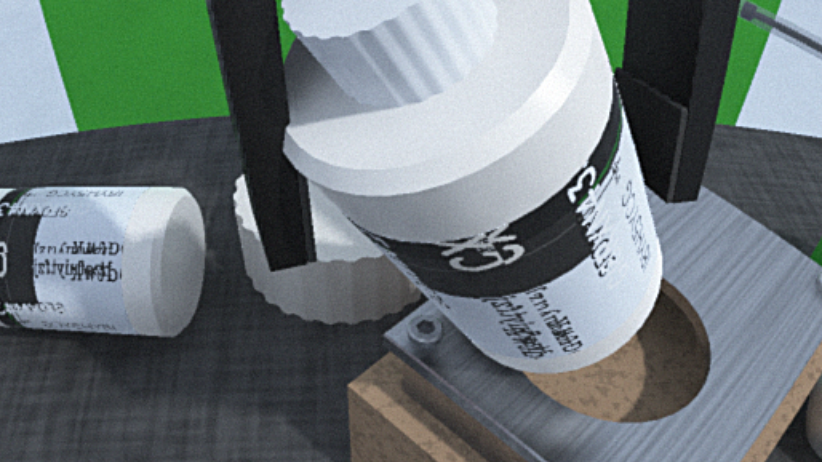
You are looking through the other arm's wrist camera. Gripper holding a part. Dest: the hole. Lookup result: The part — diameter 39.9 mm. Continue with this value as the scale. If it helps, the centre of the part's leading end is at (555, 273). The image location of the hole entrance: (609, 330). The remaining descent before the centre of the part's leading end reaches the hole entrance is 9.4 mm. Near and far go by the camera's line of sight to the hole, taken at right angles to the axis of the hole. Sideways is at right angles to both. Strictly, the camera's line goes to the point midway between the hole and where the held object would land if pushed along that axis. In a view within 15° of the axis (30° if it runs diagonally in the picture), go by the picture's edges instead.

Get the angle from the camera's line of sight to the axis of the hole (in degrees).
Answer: 43 degrees
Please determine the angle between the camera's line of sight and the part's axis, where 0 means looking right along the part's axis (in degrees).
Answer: 29 degrees
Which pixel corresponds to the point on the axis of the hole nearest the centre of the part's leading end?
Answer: (622, 297)
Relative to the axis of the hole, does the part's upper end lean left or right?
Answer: left
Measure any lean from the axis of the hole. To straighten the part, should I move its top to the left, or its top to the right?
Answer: Top to the right
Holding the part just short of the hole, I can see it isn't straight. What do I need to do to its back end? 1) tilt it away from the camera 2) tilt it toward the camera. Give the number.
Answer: 1
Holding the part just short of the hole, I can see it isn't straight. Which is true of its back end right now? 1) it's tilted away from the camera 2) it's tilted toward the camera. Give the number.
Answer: 2
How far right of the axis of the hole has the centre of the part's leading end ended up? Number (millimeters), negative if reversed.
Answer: -13.0
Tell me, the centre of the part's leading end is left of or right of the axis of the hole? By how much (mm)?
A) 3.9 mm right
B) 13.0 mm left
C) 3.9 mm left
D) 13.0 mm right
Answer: B
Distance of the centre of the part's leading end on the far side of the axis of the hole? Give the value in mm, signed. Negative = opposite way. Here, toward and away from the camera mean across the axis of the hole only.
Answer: 0.2
